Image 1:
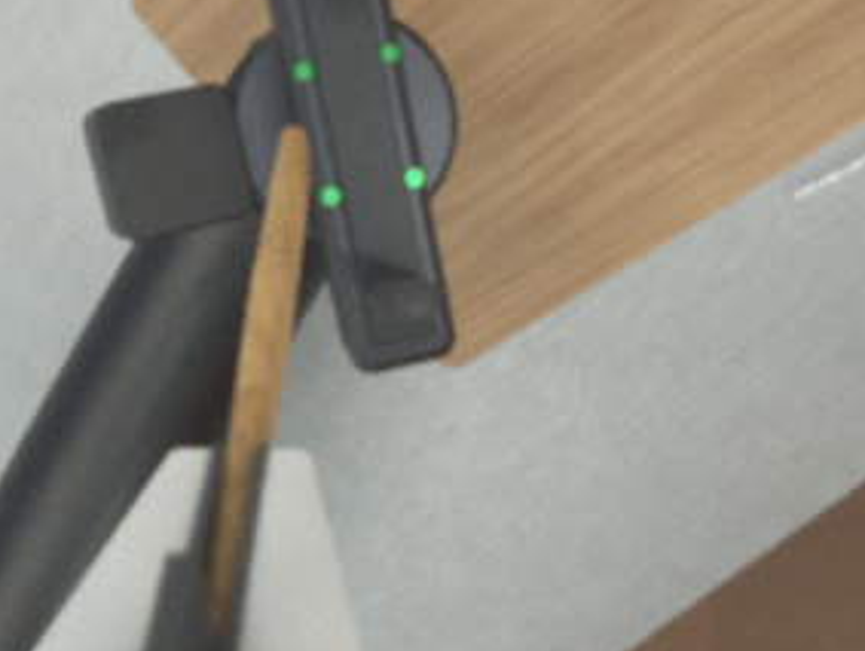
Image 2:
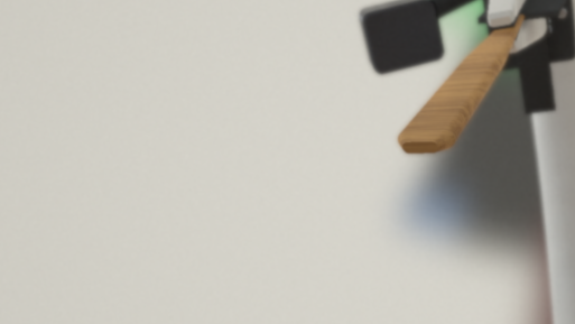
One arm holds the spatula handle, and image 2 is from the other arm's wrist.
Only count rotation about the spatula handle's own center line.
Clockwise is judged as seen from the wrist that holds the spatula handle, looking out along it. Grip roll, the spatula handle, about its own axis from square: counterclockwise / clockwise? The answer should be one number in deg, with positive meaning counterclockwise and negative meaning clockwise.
4
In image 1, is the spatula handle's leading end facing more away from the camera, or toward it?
away
